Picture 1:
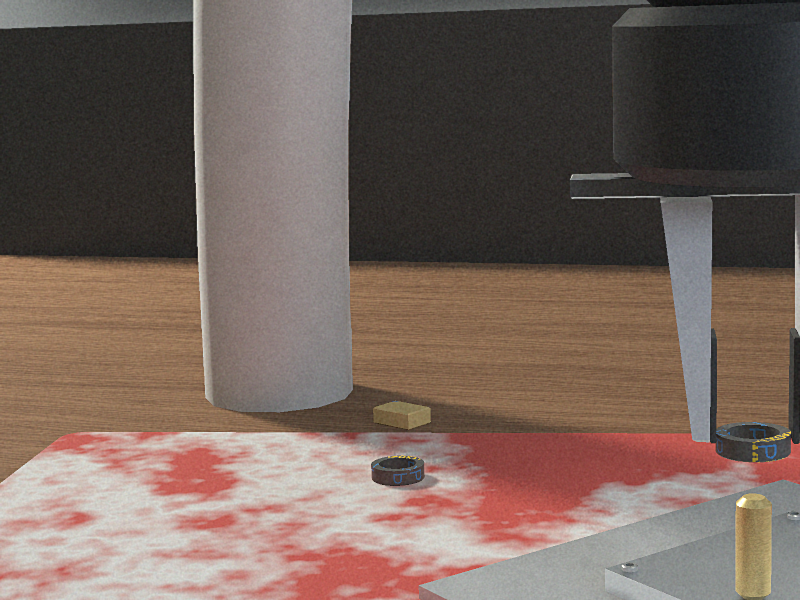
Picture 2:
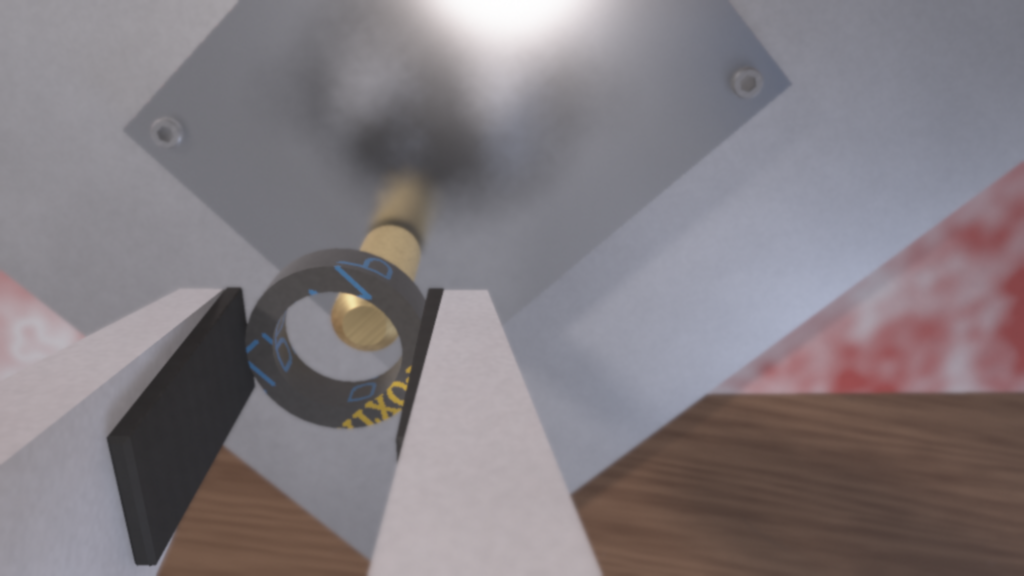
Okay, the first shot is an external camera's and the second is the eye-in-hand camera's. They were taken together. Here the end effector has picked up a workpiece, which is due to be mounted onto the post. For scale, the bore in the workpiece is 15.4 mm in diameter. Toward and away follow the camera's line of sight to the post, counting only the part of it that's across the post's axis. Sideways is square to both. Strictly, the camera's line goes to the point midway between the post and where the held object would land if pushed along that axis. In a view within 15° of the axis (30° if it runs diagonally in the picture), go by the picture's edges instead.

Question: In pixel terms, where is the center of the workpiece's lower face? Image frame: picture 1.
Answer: [753, 452]
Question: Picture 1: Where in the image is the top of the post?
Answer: [753, 496]
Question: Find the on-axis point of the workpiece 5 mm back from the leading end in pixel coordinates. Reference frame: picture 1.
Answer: [753, 435]
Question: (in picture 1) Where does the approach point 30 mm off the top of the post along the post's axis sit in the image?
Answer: [754, 397]
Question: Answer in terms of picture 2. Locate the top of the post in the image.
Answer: [364, 326]
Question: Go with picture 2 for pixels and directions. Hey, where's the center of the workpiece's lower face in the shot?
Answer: [347, 328]
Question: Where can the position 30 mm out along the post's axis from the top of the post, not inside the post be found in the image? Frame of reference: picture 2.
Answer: [319, 448]
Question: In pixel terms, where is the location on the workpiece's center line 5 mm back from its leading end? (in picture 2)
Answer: [339, 346]
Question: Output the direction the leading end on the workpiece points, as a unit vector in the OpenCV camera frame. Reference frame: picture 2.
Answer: [0.00, -0.40, 0.92]
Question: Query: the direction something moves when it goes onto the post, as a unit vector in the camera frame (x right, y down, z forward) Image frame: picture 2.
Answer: [-0.01, -0.40, 0.92]
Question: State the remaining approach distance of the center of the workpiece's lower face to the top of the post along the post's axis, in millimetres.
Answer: 12.0 mm
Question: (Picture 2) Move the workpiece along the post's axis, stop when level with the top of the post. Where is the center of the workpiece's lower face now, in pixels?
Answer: [362, 290]
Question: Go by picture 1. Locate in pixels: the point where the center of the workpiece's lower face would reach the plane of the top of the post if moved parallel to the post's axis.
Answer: [752, 490]
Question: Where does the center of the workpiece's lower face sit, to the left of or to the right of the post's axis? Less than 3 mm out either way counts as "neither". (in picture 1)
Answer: neither
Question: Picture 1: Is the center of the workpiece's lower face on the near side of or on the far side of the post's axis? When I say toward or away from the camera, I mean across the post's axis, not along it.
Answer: Far side
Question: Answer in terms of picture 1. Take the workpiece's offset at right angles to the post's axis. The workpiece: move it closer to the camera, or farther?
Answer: Closer
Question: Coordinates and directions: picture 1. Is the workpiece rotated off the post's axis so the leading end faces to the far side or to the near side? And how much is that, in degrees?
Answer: 0°
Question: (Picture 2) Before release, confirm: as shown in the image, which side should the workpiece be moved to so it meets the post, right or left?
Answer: Right
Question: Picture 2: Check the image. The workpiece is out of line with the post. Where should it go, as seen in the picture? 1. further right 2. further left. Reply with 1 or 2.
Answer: 1
